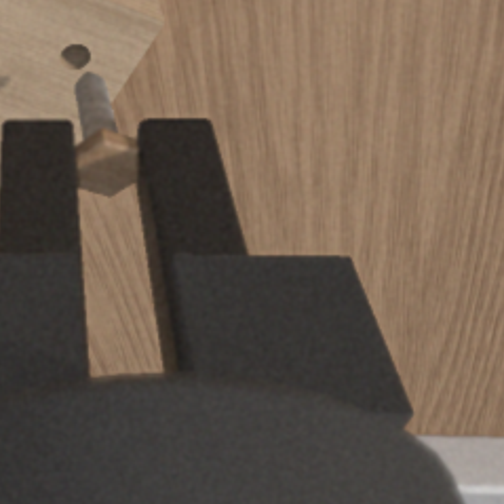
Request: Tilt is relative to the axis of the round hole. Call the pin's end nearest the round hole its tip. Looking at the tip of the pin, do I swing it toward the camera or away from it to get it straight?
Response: Toward

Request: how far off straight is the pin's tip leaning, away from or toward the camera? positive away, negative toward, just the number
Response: +5°

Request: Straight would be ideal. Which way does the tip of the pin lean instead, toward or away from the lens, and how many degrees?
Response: Away from the lens, 5°

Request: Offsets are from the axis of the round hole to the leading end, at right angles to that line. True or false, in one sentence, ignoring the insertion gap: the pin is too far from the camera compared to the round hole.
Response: False, it is not too far from the camera.

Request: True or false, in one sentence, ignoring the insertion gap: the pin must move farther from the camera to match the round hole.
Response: True, it must move farther from the camera.

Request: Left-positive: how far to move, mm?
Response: 2 mm

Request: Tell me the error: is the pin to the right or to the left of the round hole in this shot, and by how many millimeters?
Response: To the right, 2 millimeters

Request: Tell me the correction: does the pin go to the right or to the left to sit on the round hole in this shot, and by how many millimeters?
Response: To the left, 2 millimeters
